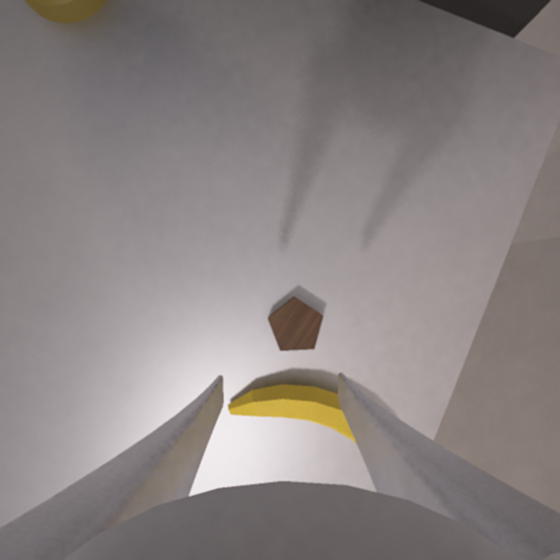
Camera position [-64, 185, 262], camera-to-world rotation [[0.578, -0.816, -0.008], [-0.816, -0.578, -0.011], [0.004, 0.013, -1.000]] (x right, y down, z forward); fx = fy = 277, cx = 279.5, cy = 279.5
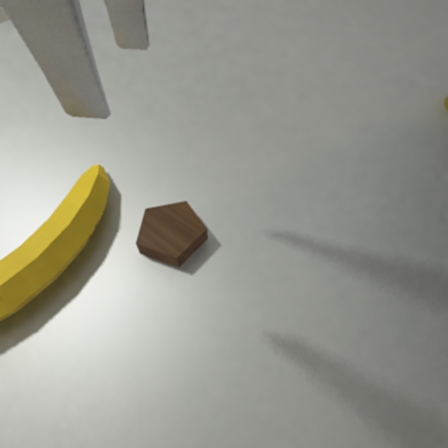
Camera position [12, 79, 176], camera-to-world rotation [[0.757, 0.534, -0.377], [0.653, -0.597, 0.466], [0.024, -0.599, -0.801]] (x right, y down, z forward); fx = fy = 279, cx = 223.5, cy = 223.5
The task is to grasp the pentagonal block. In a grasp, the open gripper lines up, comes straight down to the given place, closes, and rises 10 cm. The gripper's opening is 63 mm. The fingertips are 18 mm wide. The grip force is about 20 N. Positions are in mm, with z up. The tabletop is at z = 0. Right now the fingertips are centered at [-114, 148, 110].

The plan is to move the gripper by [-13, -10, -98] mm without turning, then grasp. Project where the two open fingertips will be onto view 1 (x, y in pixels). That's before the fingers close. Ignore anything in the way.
[245, 363] and [315, 362]

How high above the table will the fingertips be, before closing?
12 mm

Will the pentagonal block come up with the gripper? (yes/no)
no
